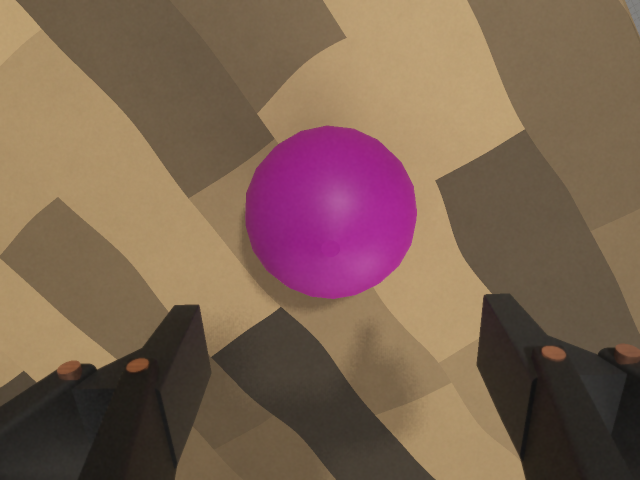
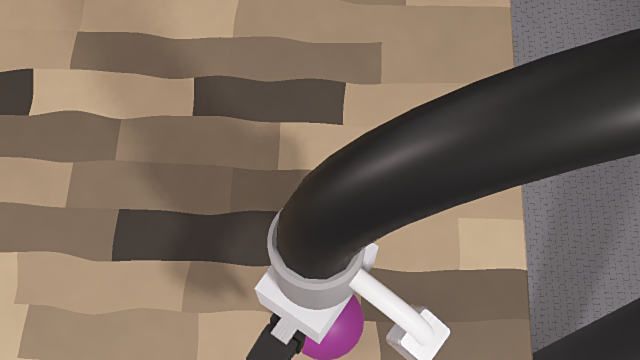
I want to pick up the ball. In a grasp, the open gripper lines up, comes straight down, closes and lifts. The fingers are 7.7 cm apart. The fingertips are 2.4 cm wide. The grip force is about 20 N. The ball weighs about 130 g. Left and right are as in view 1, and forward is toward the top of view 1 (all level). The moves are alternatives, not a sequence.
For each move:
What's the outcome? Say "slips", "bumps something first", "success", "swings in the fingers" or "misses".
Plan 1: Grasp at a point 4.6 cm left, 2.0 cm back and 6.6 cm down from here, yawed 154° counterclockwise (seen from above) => bumps something first
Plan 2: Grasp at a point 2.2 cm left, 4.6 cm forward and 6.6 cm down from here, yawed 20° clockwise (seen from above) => bumps something first
